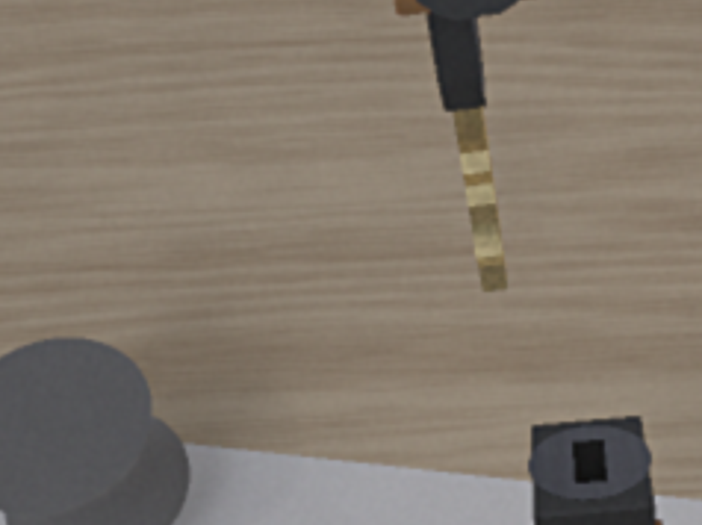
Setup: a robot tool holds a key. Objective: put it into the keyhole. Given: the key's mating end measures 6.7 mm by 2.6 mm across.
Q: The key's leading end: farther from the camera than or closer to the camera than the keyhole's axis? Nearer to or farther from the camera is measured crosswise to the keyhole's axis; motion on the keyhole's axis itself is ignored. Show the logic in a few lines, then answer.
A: Tip at x=495, y=286, keyhole at x=589, y=461
Gap along the axis ≈ 16.2 mm
Pushed straight in, it lands at x=512, y=419
Its miss has a component of 49.7 px farther from the camera
Scale that way ≈ 5.4 px/mm
Offset = 49.7 / 5.4 = 9.2 mm
=> Farther

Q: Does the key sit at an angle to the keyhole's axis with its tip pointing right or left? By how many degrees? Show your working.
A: Tip at x=495, y=286
20 mm back along its center line: x=465, y=91
If it were straight, that would be at x=469, y=89
The difference has a component of 3.7 px left
At about 11.02 px/mm, that's 3.7 / 11.02 = 0.3 mm
Its rear end leans asin(0.3 / 20) = 1° that way, so its tip points right
=> 1° right

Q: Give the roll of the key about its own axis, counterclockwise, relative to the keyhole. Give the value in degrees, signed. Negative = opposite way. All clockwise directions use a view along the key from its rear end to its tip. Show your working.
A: Across its tip, its midline runs from x=482, y=288 to x=507, y=284
Matched to the keyhole, that would run from x=482, y=287 to x=507, y=284
So it's rolled about 2° counterclockwise
=> 2
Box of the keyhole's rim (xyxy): [571, 439, 608, 484]
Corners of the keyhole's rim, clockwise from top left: x=571, y=442, x=603, y=439, x=608, y=481, x=574, y=484
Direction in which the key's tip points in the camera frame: [0.11, 0.81, 0.57]
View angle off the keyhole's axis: 54°
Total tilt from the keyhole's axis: 1°
